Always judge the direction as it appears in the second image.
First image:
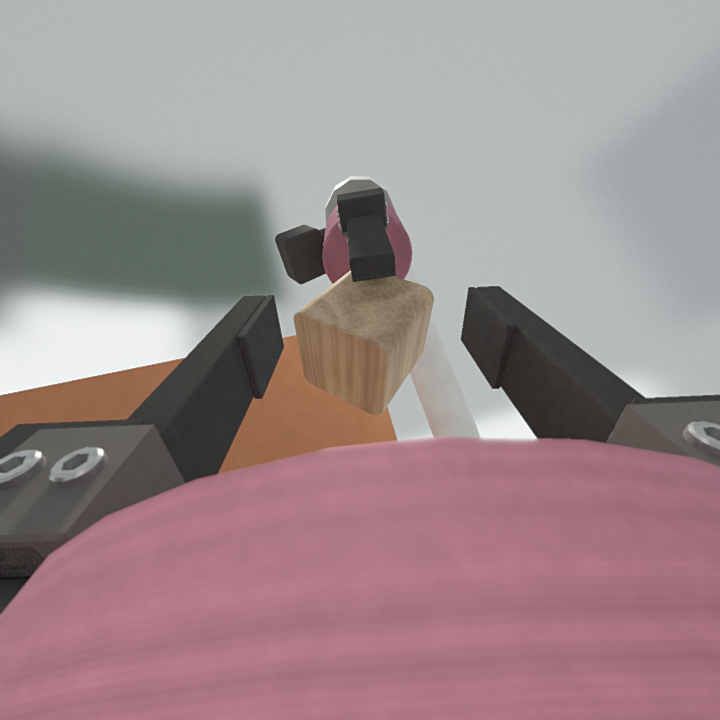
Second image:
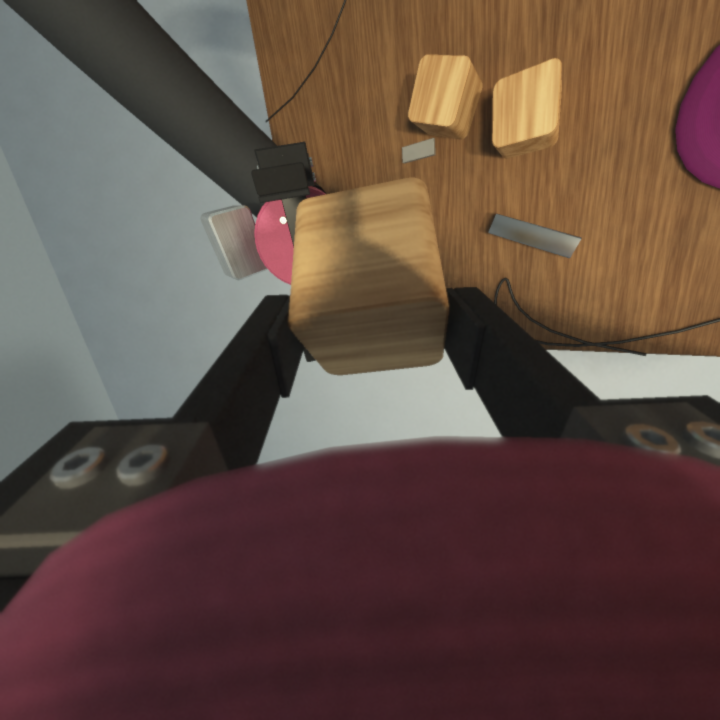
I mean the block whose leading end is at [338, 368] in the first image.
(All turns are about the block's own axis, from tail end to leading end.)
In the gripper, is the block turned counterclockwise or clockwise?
counterclockwise
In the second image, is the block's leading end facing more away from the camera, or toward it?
away
